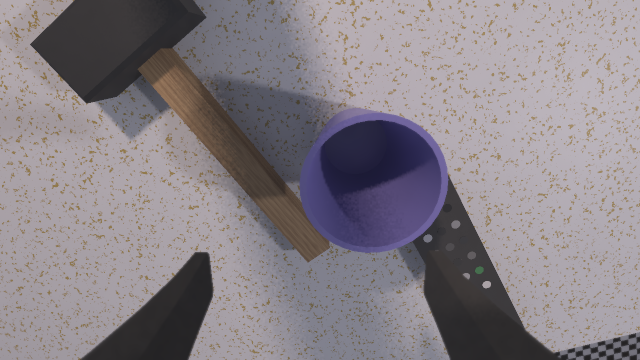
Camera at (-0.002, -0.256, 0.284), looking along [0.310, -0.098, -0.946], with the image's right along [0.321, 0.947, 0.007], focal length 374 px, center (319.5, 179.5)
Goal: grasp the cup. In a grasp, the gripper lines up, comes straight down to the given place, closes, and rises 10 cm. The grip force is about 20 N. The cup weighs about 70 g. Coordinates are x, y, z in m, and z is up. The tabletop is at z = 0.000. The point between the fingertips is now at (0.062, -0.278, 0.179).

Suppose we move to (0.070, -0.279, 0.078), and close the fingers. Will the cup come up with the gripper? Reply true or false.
true

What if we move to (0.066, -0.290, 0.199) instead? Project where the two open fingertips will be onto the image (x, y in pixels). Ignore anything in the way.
(158, 337) and (405, 334)
